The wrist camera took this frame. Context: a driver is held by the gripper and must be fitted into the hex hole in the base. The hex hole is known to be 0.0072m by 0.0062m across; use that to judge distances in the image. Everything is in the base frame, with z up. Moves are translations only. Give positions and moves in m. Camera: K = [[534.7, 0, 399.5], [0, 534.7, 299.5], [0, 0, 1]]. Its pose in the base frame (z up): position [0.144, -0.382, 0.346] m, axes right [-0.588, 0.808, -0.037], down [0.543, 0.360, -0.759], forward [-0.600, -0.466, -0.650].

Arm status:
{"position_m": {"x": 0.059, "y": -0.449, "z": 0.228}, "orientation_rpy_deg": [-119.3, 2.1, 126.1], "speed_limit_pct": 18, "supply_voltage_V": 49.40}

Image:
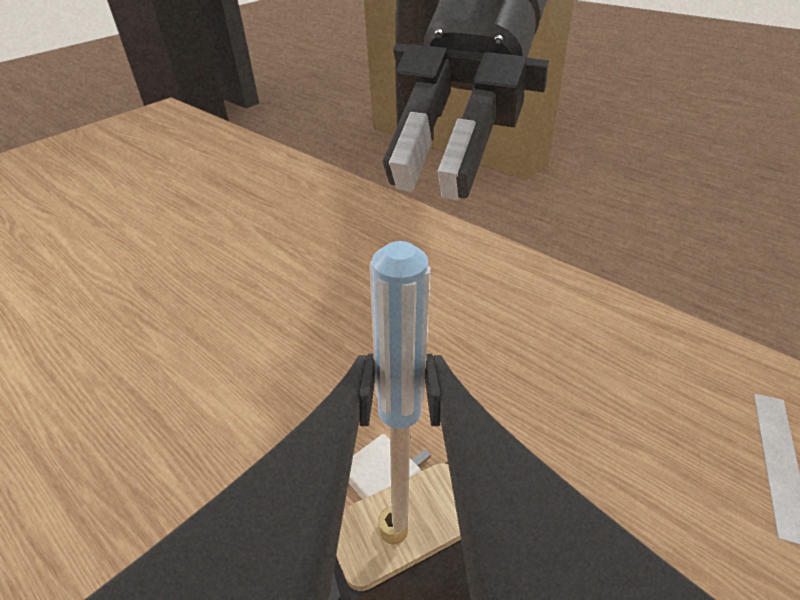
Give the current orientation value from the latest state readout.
[-119.3, 2.1, 126.1]
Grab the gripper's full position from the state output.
{"x": 0.059, "y": -0.449, "z": 0.228}
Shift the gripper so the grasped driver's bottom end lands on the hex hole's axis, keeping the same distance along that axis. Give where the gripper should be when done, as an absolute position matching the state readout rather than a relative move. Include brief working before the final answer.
Now at {"x": 0.059, "y": -0.449, "z": 0.228}
Move by {"x": -0.002, "y": -0.005, "z": 0.000}
x: 0.059 - 0.002 = 0.057
y: -0.449 - 0.005 = -0.454
z: 0.228 + 0.000 = 0.228
Final answer: {"x": 0.057, "y": -0.454, "z": 0.228}
